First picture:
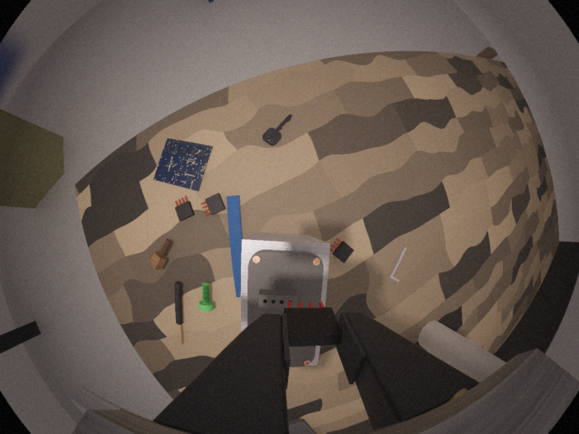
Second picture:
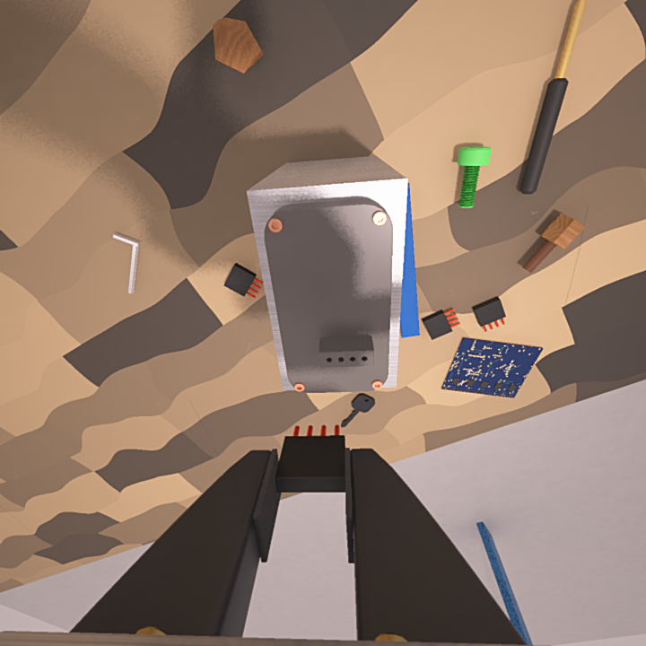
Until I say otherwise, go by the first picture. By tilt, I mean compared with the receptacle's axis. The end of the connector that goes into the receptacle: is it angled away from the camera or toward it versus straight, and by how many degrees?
Toward the camera, 10.8°
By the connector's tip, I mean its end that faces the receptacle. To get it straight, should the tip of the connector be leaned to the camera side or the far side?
Lean it 10.8° to the far side.
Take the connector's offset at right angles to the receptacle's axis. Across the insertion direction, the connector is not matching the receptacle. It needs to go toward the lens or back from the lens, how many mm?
Back from the lens, 7 mm.
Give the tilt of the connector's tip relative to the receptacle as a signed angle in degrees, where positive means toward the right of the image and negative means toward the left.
+2.4°
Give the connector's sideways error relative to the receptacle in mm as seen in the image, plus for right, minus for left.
+14 mm
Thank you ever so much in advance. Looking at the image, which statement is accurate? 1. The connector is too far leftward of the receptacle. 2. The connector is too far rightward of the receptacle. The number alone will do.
2
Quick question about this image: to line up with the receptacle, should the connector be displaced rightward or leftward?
It should be displaced leftward.
